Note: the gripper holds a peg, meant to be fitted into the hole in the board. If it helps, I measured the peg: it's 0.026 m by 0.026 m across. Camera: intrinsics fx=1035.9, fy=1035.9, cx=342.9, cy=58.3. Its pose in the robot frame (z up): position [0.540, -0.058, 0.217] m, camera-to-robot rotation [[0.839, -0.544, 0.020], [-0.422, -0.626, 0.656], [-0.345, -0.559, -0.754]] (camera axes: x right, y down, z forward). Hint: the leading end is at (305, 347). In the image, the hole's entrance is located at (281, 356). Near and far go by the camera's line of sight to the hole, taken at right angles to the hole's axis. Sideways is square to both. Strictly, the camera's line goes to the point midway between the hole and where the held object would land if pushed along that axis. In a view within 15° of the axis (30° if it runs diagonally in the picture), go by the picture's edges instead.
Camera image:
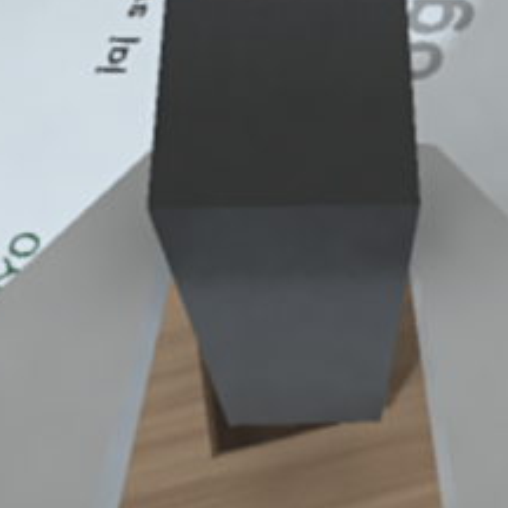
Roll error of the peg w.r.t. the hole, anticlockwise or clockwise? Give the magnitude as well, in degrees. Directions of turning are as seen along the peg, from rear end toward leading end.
12 deg clockwise
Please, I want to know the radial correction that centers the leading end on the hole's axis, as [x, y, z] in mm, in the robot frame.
[-4.2, 3.4, 1.1]
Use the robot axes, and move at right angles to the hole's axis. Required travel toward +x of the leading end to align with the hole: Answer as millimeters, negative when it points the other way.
-4
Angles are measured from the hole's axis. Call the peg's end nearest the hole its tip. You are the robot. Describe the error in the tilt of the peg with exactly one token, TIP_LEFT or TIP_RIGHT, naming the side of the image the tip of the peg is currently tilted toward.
TIP_LEFT
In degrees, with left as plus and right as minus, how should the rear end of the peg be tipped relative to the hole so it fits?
+5°
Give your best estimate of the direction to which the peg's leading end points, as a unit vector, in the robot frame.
[-0.28, 0.24, -0.93]
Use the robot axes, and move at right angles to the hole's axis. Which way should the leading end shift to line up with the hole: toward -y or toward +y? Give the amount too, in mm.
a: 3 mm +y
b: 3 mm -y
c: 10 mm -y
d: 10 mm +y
a
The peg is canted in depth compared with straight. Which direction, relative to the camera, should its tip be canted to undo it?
Toward the camera
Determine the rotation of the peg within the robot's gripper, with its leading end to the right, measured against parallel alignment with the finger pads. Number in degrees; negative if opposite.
0
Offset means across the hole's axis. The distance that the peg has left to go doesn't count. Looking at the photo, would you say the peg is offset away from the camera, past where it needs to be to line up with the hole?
No
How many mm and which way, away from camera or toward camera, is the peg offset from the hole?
3 mm toward the camera.
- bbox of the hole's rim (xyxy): [197, 269, 373, 451]
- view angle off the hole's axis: 26 deg
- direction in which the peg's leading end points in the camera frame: [-0.01, 0.52, 0.85]
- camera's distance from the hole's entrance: 19.8 cm
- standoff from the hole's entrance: 6 mm
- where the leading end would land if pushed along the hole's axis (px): (310, 360)
